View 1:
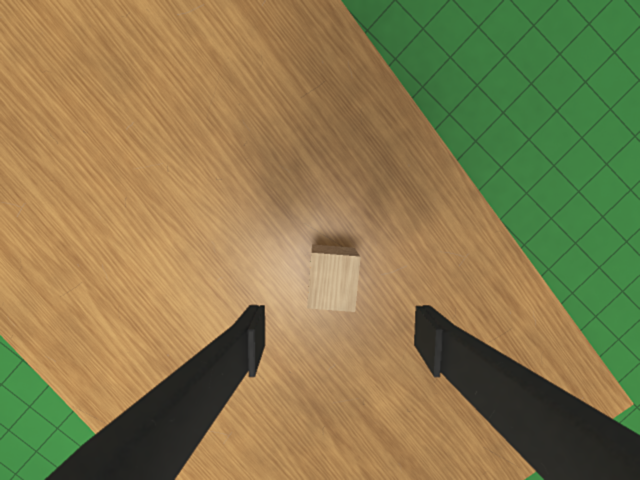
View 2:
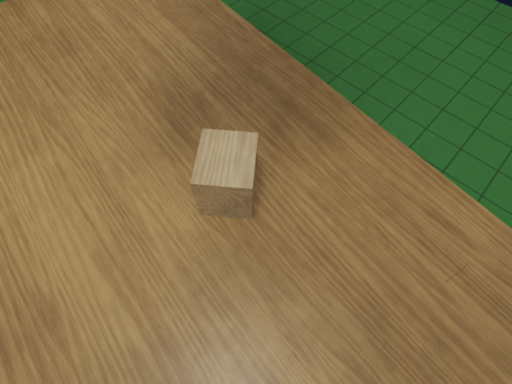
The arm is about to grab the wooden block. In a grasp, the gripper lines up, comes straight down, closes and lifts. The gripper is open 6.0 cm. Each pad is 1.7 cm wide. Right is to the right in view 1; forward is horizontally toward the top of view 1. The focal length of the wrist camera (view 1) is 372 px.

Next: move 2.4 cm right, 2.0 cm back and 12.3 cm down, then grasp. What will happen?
A finger hits the wooden block on the way in.

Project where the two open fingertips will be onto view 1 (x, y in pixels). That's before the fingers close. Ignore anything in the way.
(321, 291) and (402, 291)

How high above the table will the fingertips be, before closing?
1.2 cm

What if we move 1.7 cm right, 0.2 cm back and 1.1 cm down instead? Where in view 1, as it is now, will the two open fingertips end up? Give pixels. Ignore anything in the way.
(309, 319) and (447, 320)

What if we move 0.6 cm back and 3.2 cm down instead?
(274, 312) and (396, 312)
